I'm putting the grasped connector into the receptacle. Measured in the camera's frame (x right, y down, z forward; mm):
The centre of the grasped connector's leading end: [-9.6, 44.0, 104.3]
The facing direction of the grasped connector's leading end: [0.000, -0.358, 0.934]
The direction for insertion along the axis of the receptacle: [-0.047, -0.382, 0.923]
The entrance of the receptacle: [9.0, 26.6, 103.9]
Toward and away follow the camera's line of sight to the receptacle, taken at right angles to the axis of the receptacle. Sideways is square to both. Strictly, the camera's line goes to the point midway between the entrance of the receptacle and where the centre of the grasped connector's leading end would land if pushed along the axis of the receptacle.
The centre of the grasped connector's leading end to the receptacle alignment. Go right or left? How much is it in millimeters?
right, 19.6 mm
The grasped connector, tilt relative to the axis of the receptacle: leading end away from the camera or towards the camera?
away
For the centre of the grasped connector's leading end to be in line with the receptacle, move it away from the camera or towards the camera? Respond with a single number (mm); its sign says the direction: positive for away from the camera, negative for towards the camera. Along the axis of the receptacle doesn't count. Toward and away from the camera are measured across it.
-15.3
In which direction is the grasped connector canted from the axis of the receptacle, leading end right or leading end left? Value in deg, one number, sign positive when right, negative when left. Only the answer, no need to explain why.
3
